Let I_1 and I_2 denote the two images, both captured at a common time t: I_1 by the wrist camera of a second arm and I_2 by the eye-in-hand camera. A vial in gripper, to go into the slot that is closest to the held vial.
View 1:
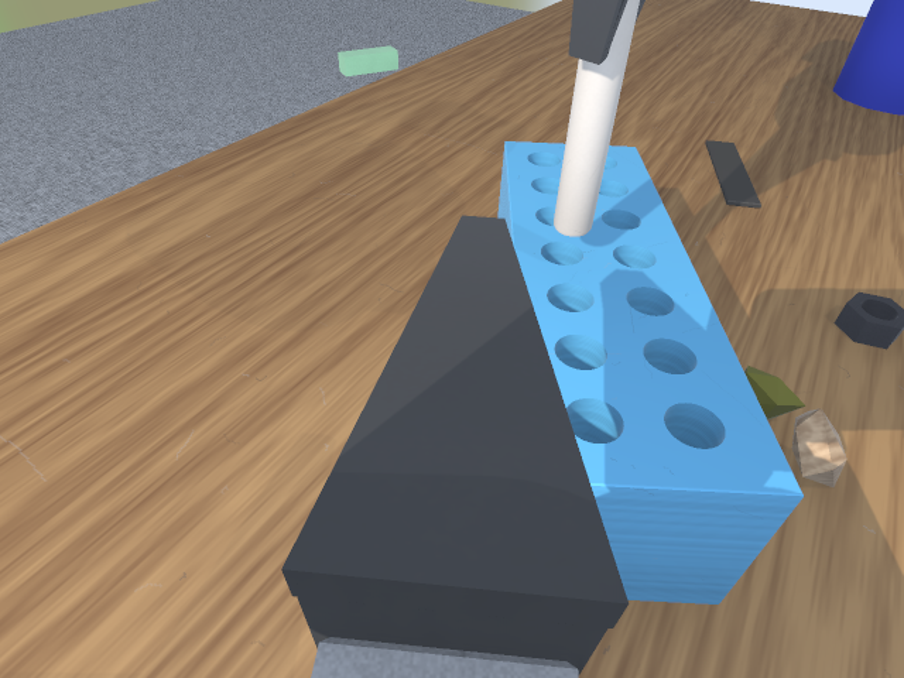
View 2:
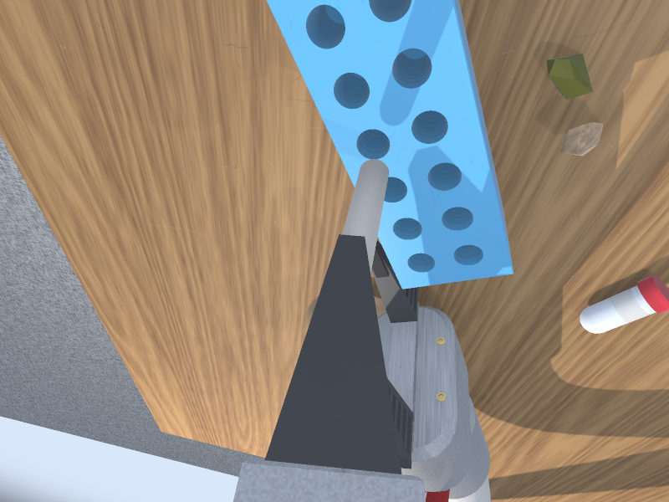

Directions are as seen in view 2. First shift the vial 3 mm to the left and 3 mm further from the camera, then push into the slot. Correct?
Not yet. That move goes the wrong way. Tilt the vial's rear end 2 deg nearer to the camera, pivoting on its tip. Shift the vial 3 mm to the left and 3 mm nearer to the camera. Then slide it straight in.
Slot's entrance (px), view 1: [561, 253]
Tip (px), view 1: [572, 227]
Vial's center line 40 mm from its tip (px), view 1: [600, 74]
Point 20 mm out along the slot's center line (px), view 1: [573, 190]
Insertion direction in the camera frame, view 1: [-0.03, 0.74, 0.67]
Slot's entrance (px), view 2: [373, 144]
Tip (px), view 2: [374, 170]
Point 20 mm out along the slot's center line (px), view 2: [365, 174]
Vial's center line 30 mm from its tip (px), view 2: [362, 226]
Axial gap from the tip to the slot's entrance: 11 mm
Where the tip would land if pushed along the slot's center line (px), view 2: [378, 154]
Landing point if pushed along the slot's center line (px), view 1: [565, 261]
